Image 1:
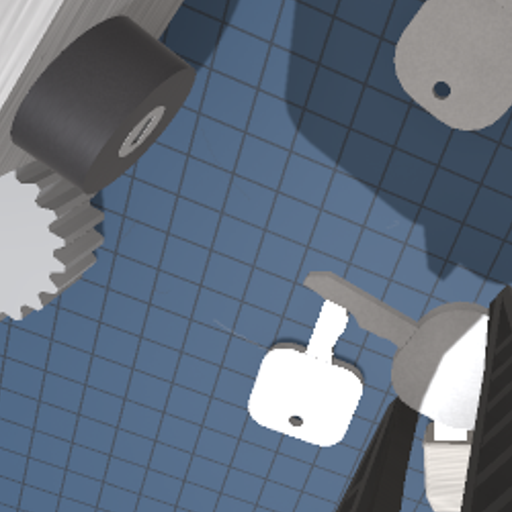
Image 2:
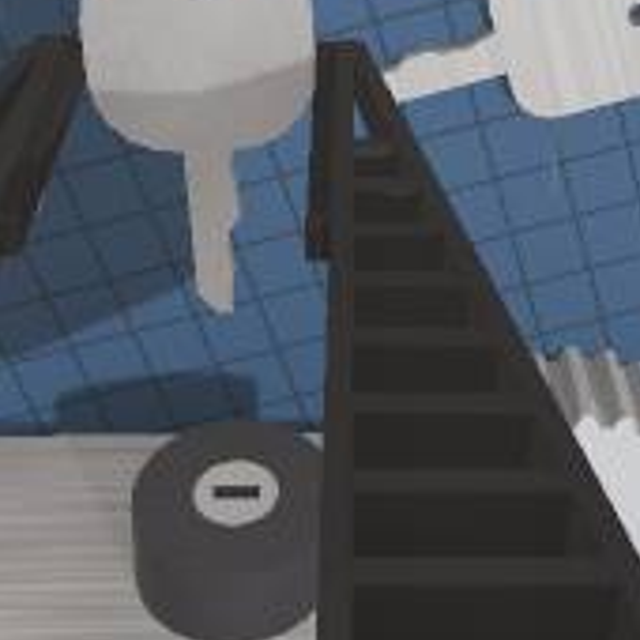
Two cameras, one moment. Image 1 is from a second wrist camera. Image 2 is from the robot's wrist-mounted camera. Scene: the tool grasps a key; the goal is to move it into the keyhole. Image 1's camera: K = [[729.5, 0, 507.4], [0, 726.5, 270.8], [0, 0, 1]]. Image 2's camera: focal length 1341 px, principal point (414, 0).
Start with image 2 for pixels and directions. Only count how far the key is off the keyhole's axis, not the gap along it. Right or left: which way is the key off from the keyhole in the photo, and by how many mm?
Left, 1.0 mm
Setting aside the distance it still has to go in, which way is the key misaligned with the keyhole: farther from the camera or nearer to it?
Nearer
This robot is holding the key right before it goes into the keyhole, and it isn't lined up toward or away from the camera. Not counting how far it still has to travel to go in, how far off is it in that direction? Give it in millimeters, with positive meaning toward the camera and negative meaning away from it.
+8.0 mm
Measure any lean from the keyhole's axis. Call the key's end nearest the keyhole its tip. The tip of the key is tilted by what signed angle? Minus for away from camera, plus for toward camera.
+6°
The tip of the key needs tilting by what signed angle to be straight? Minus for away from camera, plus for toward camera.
-6°
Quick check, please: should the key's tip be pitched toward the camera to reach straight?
No
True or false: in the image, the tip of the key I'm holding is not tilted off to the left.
True
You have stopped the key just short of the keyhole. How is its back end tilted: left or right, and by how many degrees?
Left, 4°
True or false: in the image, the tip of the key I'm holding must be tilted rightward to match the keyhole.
False
